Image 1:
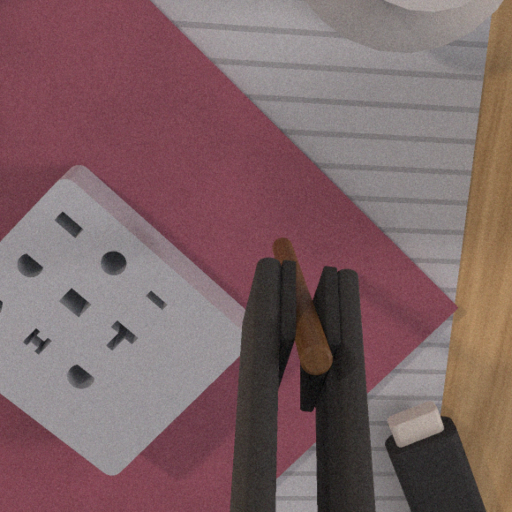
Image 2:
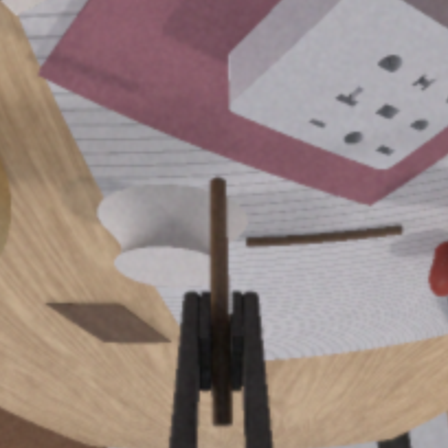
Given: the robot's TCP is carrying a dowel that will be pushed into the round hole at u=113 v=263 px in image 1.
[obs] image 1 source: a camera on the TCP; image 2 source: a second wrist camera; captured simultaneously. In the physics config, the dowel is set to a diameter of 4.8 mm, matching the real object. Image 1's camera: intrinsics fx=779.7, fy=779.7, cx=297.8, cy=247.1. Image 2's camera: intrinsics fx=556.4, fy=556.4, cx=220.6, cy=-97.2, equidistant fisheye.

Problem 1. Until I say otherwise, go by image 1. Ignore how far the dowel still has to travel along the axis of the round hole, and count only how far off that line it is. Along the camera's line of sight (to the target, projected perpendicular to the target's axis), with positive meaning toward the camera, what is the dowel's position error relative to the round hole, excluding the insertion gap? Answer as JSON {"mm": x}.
{"mm": 9}

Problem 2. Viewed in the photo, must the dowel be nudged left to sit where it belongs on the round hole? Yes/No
Yes

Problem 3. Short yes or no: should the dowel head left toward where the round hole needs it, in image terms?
Yes

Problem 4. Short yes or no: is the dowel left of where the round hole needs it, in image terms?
No

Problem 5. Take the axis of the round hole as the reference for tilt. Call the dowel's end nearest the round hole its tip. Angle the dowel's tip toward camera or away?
toward
